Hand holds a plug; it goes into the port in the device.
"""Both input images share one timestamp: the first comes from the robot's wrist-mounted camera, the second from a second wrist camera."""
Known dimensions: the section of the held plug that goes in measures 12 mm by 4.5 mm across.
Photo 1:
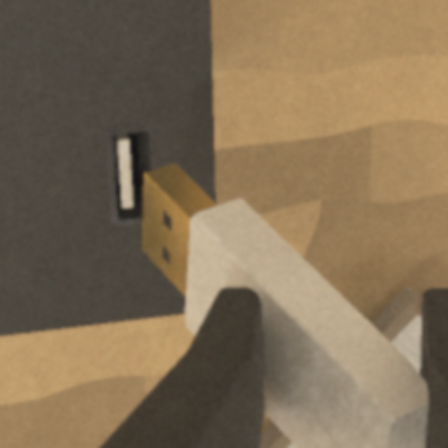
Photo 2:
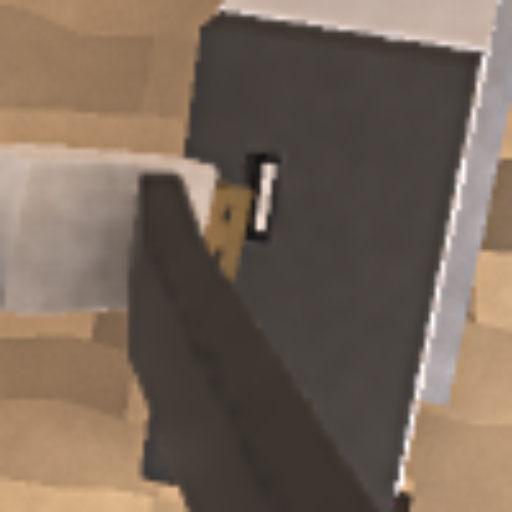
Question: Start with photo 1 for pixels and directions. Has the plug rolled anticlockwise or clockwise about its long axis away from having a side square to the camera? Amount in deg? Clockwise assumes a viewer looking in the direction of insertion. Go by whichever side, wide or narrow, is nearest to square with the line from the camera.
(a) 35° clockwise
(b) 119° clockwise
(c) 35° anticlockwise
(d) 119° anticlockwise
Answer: a

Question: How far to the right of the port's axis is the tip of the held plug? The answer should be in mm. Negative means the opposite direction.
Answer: 2

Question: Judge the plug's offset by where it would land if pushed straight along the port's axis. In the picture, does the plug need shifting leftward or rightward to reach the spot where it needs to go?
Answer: It needs shifting leftward.

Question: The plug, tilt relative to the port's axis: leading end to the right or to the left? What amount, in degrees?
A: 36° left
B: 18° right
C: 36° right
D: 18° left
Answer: D

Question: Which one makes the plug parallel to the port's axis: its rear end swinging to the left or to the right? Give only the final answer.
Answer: Left

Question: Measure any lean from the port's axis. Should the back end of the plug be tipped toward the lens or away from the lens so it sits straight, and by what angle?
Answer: Toward the lens, 18°

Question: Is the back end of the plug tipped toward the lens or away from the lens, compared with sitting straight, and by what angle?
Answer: Away from the lens, 18°

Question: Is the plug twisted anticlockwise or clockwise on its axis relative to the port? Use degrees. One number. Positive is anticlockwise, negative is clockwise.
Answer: 0

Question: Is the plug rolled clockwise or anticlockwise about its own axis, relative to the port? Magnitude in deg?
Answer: 0°

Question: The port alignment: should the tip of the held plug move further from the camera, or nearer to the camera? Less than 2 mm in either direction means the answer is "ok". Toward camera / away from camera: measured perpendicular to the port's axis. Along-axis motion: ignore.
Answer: ok

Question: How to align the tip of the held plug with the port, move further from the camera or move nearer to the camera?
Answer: Further

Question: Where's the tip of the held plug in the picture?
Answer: (157, 206)

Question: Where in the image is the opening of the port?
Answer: (133, 176)

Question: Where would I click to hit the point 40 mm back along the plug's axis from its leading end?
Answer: (353, 408)

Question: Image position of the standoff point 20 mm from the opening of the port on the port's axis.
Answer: (159, 248)

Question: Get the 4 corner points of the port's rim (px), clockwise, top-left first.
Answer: (112, 134), (149, 130), (153, 216), (117, 220)

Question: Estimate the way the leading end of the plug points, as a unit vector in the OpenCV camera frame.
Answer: [-0.60, -0.60, 0.53]

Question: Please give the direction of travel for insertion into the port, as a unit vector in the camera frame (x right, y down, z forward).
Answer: [-0.27, -0.53, 0.80]

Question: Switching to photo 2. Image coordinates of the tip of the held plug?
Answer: (230, 231)

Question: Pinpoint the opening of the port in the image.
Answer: (257, 197)

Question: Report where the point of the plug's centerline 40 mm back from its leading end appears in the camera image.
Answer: (44, 229)

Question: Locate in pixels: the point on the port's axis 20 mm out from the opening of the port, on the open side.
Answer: (229, 239)

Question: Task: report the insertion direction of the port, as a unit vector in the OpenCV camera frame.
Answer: [0.28, -0.30, 0.91]

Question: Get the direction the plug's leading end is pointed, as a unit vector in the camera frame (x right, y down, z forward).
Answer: [0.59, -0.02, 0.81]

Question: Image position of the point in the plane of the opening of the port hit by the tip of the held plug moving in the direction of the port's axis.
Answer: (247, 206)

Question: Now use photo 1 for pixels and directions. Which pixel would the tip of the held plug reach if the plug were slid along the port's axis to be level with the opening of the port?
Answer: (142, 165)
